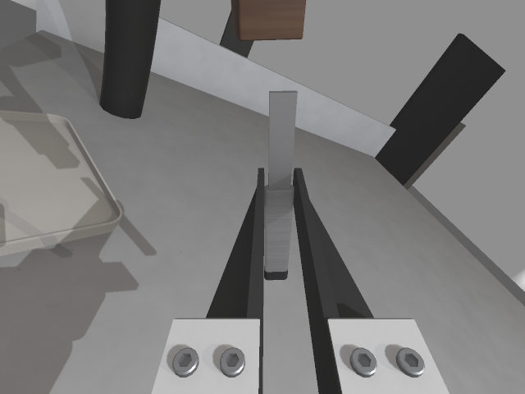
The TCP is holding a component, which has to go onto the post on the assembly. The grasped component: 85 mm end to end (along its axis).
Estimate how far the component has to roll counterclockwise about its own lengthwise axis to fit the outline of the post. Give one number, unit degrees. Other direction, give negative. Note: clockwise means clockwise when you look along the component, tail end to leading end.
-14
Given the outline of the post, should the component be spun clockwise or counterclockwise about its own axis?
Clockwise
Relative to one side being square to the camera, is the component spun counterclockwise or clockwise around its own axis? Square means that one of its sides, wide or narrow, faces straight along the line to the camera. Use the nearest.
Counterclockwise
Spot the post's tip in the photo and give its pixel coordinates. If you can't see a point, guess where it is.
(283, 91)
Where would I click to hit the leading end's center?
(266, 36)
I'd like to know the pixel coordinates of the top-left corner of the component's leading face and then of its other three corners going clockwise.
(232, 34), (290, 32), (303, 39), (239, 41)
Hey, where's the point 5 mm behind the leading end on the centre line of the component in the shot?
(267, 16)
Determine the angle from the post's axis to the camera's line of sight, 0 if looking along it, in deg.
72°
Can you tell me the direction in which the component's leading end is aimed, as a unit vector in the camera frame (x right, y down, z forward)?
[-0.02, 0.78, 0.63]
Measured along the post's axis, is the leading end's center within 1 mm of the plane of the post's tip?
No
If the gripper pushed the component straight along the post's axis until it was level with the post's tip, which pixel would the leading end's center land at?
(266, 91)
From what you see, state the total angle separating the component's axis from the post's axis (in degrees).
1°
